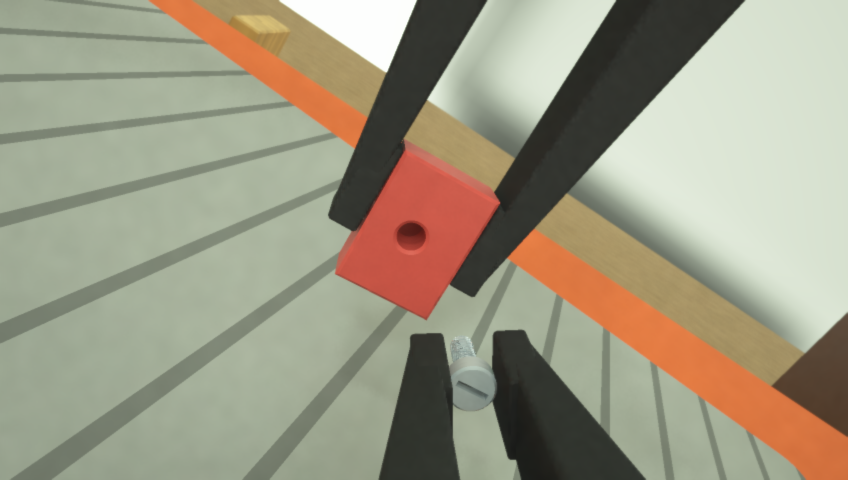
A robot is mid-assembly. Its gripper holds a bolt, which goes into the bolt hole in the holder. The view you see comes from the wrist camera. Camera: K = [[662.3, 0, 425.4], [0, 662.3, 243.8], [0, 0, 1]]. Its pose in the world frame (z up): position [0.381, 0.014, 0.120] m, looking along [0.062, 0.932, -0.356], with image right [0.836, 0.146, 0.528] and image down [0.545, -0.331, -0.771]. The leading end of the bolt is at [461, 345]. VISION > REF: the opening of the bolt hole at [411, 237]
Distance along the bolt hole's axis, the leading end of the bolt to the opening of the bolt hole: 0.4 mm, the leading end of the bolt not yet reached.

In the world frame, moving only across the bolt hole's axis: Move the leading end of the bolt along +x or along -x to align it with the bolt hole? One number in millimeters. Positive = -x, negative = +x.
25.9
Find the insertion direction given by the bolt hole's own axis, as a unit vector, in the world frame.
[-0.16, 0.98, -0.12]
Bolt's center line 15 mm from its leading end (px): [468, 373]
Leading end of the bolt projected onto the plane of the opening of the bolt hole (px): [461, 344]
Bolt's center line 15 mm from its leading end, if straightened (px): [468, 375]
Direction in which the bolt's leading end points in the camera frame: [-0.06, -0.29, 0.95]
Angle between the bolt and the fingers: 2°
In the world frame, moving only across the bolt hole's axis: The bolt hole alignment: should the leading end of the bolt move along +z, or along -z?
+z
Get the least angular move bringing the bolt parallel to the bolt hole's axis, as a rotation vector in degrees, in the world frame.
[1, 0, 1]
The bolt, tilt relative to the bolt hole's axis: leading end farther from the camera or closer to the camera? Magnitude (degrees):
2° farther
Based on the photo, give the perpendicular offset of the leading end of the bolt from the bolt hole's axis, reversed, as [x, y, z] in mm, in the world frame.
[-25.9, -2.1, 17.9]
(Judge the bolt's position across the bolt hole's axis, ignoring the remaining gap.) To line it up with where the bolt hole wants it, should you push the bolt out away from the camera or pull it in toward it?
Pull in
